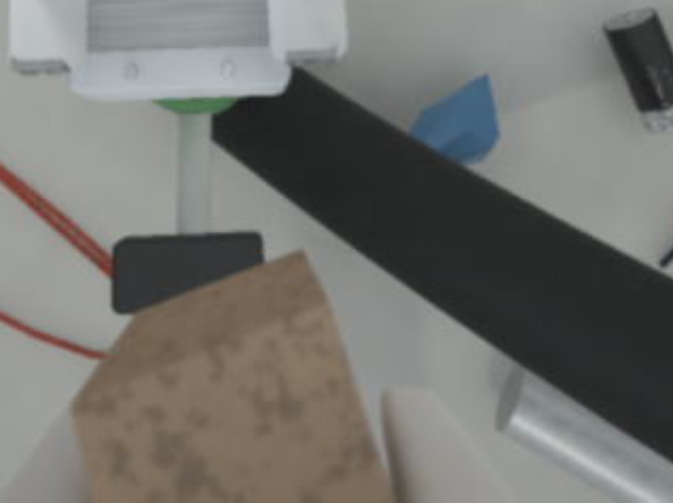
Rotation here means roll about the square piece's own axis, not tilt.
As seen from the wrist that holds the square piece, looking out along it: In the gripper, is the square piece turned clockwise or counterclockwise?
Counterclockwise
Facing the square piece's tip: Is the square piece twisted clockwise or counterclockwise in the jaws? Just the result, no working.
Clockwise
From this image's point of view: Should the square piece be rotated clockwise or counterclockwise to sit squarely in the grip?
Clockwise
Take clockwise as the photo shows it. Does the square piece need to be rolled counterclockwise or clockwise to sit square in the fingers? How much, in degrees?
Clockwise, 19°
